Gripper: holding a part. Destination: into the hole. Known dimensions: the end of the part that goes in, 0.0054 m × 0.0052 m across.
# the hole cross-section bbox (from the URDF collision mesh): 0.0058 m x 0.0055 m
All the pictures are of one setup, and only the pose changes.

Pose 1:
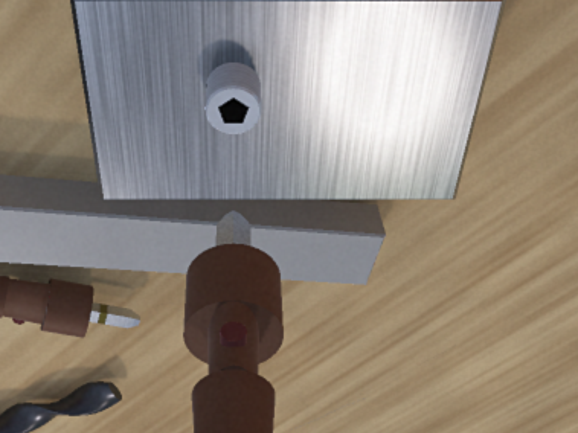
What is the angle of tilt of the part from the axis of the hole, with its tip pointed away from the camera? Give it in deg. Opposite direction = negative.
0

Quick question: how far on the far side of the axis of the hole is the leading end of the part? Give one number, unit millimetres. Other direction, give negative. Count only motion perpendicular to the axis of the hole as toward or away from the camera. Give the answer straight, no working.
0.0

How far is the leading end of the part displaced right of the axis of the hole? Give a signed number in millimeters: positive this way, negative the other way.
0.0
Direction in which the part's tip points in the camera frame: [0.00, -0.76, 0.65]

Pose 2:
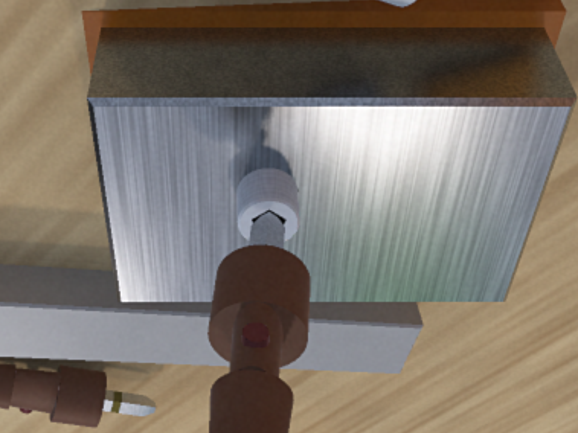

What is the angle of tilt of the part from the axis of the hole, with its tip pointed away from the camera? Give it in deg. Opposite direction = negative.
0

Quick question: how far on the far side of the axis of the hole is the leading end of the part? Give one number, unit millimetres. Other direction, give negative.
-3.0

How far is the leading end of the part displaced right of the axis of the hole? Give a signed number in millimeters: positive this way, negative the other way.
0.1
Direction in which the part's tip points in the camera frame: [0.09, -0.75, 0.65]

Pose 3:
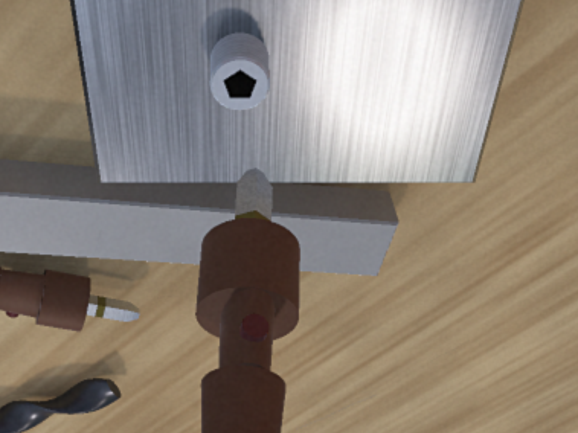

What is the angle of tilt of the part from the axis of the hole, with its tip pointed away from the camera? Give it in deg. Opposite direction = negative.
-11

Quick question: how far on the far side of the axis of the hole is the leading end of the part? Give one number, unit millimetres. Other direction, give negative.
0.0

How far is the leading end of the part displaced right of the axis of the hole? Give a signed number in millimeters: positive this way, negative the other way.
2.1
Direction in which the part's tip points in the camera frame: [0.05, -0.87, 0.50]

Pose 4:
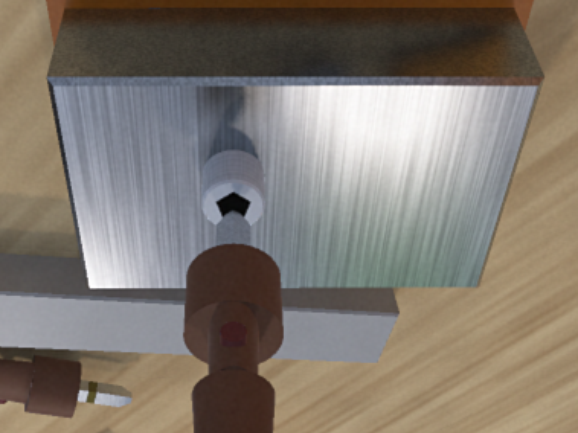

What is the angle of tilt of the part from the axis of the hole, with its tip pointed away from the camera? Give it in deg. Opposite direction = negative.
0

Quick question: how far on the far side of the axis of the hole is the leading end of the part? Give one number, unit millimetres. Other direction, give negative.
0.0

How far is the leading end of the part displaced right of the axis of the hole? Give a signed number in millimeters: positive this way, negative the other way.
0.0
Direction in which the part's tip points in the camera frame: [0.00, -0.76, 0.65]

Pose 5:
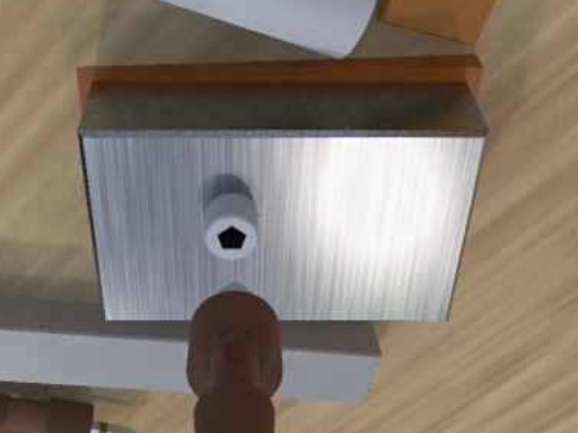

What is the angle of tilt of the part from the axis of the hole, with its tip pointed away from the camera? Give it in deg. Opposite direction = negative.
9

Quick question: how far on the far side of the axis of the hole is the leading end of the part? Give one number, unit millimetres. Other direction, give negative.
-3.5

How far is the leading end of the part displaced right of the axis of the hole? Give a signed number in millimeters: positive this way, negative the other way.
0.6
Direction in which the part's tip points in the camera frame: [0.00, -0.54, 0.84]

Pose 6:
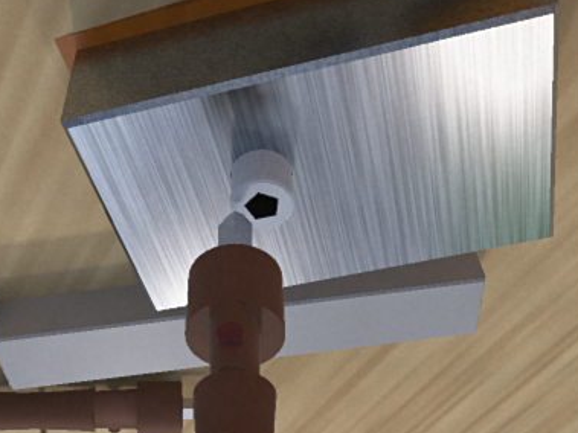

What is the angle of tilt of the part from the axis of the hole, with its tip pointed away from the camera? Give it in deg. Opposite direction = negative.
0

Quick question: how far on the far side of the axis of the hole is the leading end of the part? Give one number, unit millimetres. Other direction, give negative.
0.5

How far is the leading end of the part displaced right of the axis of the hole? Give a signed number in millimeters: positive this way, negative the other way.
-4.4
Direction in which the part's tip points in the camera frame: [0.01, -0.76, 0.66]

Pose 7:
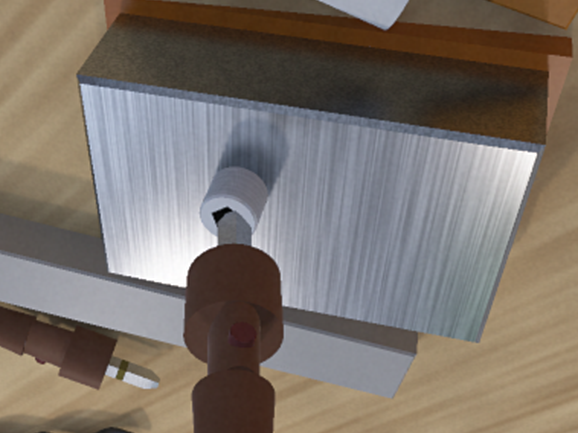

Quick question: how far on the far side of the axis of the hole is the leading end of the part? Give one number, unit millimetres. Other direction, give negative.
-6.7

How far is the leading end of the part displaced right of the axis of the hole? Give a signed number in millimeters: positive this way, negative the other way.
0.7
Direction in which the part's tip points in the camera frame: [0.00, -0.76, 0.65]

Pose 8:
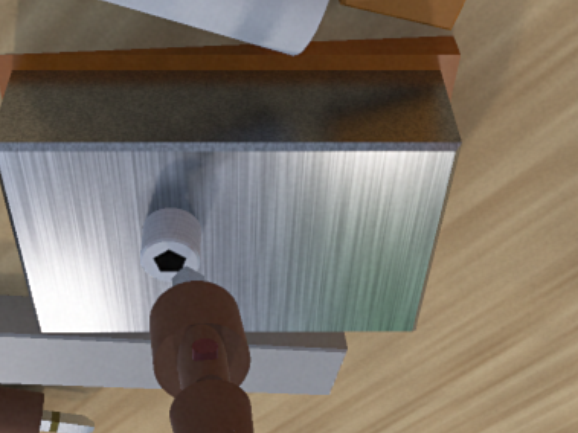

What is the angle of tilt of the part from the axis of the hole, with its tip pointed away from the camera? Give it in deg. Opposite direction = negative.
14

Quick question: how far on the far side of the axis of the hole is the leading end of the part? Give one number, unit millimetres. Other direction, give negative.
-0.4

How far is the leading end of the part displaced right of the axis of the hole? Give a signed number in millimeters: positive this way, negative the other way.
2.9
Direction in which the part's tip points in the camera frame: [-0.13, -0.59, 0.80]
